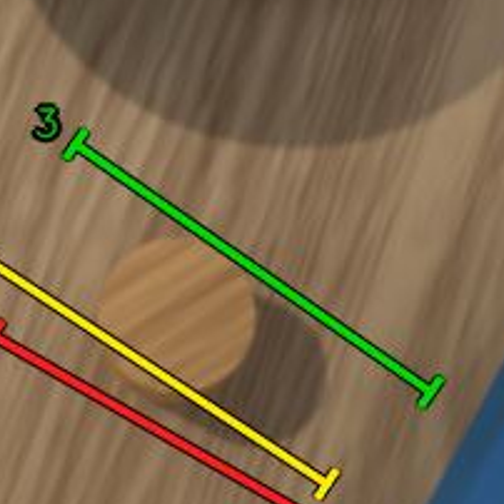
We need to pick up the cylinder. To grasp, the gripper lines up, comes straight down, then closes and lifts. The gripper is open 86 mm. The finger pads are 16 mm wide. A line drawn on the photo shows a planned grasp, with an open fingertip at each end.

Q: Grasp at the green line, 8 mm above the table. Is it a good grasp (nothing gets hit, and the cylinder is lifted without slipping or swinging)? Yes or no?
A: No
